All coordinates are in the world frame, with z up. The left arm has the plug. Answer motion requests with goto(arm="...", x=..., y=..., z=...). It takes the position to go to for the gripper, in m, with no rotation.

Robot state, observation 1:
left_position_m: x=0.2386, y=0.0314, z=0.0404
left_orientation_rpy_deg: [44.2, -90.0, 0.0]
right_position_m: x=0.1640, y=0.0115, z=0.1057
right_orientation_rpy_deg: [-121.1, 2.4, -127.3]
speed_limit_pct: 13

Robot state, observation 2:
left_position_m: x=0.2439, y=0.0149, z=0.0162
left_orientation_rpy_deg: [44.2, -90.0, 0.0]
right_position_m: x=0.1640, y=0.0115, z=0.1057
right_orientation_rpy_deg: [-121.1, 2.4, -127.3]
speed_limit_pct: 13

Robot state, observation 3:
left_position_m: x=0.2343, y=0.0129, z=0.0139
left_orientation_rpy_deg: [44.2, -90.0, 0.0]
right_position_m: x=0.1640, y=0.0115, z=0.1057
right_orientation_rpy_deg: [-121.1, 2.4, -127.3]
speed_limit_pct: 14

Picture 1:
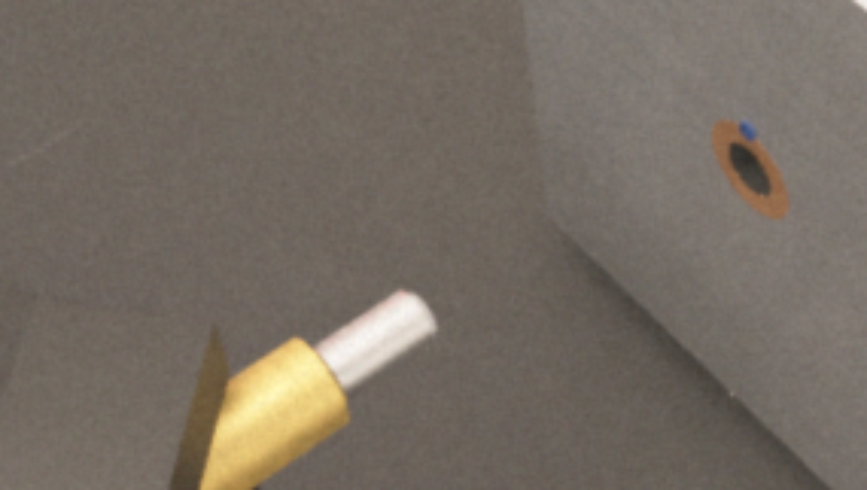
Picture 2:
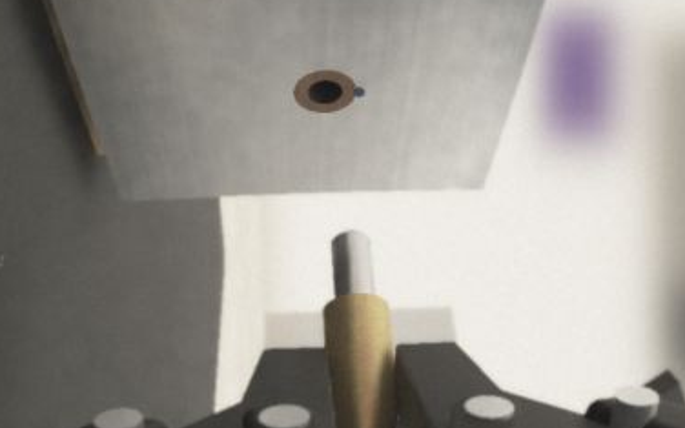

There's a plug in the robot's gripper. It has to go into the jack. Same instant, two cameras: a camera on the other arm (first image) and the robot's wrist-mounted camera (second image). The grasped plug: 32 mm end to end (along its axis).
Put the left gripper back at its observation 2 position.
goto(arm="left", x=0.2439, y=0.0149, z=0.0162)
